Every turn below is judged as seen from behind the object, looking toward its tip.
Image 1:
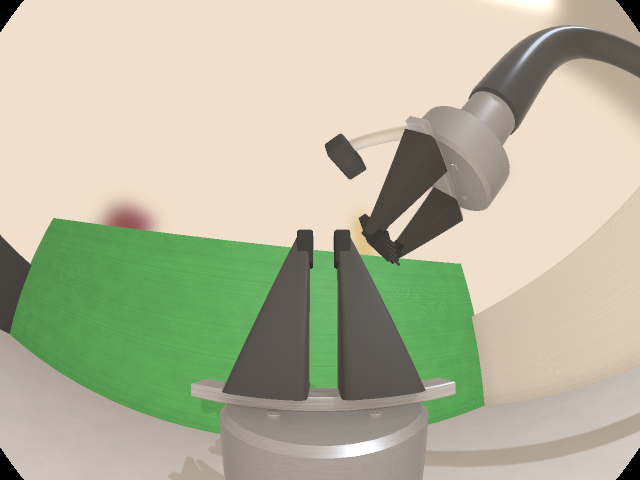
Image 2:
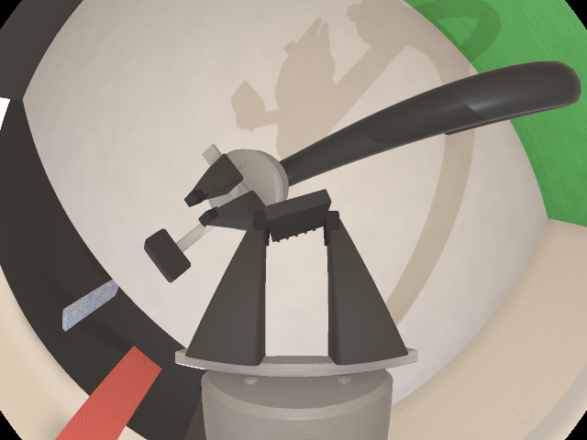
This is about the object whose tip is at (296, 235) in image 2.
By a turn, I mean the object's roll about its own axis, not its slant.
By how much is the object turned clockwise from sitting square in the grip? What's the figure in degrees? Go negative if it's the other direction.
-18

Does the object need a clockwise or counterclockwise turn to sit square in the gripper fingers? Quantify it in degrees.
18° clockwise

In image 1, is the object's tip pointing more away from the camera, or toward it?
toward
